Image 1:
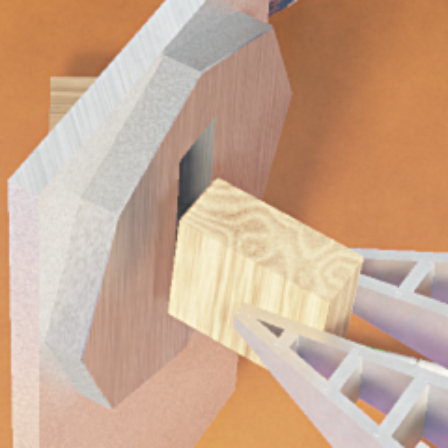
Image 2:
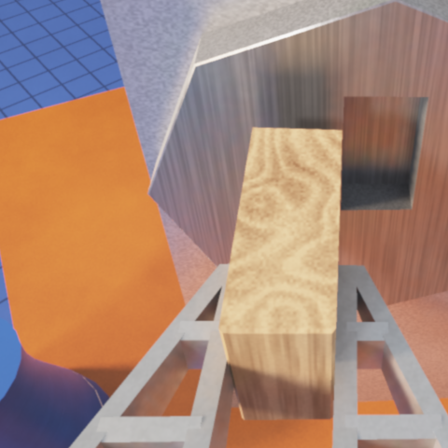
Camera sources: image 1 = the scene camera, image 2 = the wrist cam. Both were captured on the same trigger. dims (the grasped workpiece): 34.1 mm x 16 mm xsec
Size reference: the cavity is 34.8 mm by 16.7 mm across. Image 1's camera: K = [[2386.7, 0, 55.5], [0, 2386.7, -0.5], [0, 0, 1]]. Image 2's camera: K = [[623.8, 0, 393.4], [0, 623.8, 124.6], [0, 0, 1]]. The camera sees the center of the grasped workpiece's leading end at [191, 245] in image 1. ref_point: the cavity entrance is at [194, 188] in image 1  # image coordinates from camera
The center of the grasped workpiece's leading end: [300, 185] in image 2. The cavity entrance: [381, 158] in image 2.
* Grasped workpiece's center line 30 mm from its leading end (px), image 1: [302, 307]
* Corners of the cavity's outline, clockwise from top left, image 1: [215, 116], [208, 214], [174, 258], [179, 160]
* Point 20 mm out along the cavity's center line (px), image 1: [268, 222]
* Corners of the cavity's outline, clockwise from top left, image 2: [344, 96], [428, 97], [411, 209], [340, 210]
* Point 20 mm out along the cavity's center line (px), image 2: [387, 233]
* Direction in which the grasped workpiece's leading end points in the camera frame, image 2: [-0.04, -0.72, 0.70]
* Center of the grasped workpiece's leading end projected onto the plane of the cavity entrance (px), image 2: [301, 154]
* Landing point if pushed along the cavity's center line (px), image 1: [158, 229]
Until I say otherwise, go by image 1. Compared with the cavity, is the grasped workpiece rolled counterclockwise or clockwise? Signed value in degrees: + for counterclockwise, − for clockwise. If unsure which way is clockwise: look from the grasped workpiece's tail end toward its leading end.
0
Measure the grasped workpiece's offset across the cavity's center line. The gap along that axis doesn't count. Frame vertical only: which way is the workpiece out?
Toward the bottom
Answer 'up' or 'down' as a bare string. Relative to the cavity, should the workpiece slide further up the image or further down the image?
up
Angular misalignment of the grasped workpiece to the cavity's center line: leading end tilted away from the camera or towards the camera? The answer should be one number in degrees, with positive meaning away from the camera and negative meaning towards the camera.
-1
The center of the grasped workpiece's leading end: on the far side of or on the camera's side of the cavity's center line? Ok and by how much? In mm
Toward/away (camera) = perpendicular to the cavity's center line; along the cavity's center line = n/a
Camera's side, 11.4 mm
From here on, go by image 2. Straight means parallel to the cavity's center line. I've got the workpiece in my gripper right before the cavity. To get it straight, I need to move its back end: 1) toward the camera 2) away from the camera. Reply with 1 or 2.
1
